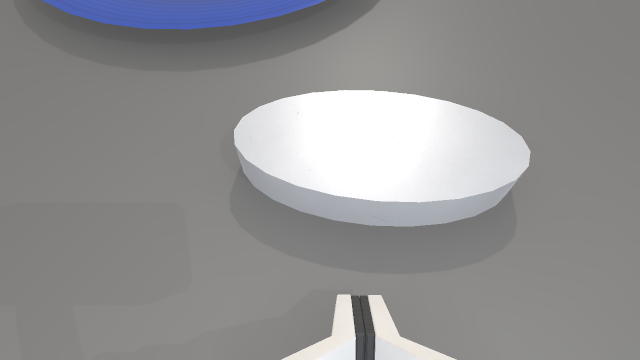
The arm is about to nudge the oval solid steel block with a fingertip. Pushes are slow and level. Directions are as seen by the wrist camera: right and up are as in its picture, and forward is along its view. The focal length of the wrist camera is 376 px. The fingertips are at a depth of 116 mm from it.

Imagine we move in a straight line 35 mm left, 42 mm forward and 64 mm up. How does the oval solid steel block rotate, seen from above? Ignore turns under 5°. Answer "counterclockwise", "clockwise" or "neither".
clockwise
